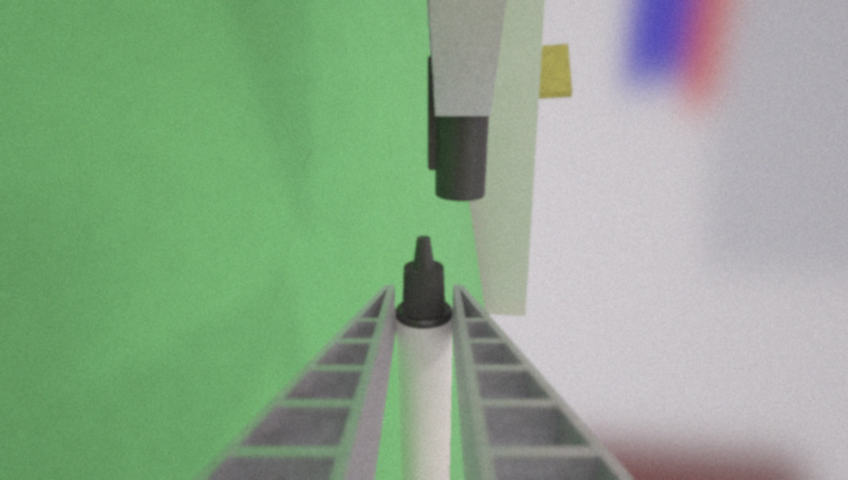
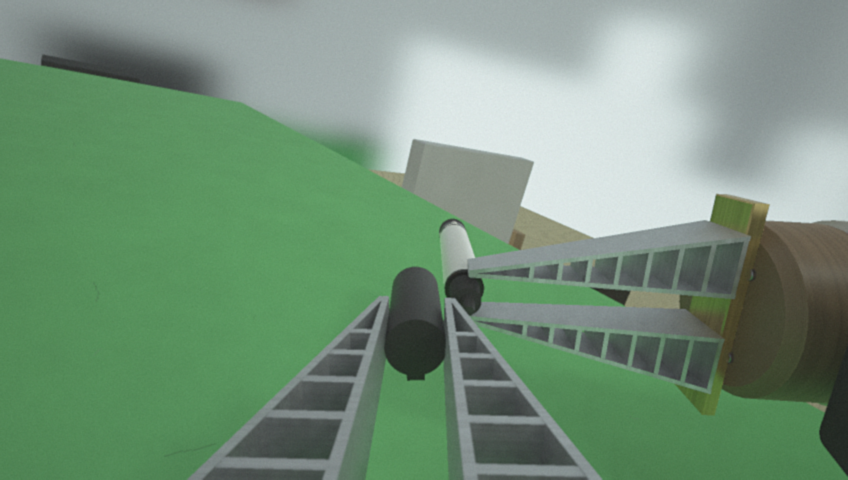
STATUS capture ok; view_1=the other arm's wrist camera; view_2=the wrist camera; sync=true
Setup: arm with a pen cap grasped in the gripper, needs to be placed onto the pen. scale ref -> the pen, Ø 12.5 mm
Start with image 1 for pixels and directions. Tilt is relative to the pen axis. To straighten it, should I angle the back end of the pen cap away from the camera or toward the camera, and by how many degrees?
Away from the camera, 2.1 degrees
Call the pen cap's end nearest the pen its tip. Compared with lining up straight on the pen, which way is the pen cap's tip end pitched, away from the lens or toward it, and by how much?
Away from the lens, 2.1°
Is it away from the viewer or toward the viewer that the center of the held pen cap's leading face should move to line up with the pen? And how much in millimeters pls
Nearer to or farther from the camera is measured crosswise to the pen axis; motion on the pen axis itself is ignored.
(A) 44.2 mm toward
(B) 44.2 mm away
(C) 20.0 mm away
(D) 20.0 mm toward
D
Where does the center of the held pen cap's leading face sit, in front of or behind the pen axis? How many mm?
20.0 mm behind
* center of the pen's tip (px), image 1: (423, 237)
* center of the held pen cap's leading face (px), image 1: (459, 194)
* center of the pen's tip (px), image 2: (468, 311)
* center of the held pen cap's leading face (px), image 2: (415, 287)
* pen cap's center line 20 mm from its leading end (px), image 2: (415, 313)
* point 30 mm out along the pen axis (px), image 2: (477, 354)
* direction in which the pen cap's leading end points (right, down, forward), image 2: [-0.04, -0.26, 0.97]
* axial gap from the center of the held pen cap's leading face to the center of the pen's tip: 7.3 mm
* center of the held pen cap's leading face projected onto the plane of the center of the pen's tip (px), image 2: (415, 280)
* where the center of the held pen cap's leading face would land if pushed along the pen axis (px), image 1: (459, 217)
